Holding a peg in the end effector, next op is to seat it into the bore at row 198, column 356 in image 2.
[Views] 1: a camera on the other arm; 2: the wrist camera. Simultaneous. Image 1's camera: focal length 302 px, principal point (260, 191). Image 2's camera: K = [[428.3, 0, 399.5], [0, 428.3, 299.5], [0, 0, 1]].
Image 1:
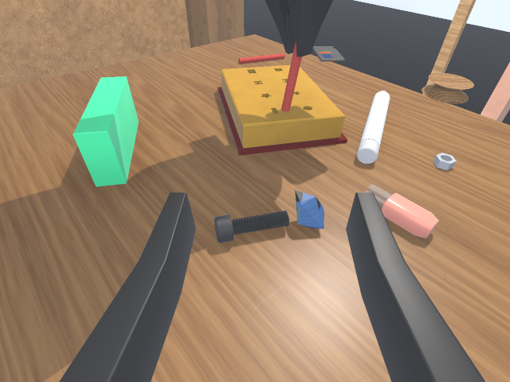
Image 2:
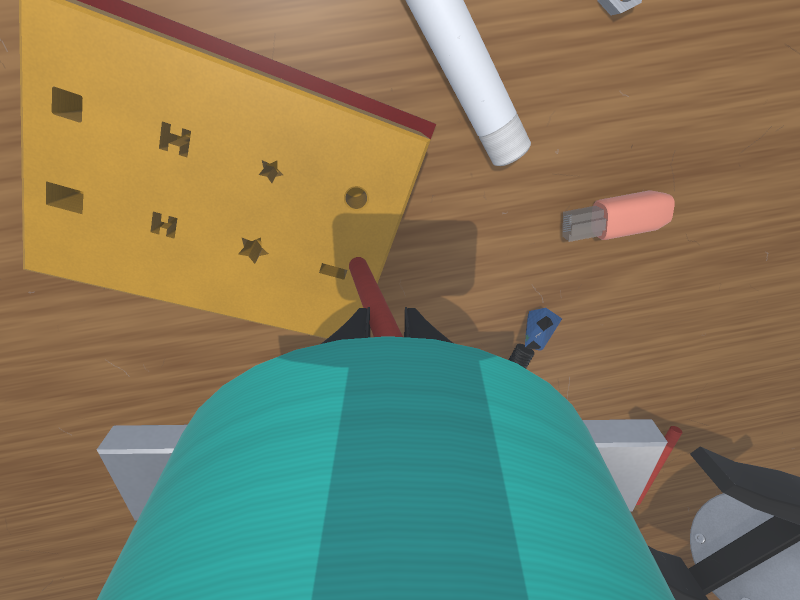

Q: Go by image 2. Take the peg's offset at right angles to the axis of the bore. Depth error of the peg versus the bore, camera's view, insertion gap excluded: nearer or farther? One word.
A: farther
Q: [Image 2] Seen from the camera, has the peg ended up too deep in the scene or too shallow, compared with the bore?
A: Too deep
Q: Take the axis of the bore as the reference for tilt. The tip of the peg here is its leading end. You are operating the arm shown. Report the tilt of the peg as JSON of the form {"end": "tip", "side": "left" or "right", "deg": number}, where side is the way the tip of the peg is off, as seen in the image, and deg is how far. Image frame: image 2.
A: {"end": "tip", "side": "left", "deg": 6}
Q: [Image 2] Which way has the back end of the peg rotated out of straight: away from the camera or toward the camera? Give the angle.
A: Toward the camera, 3°
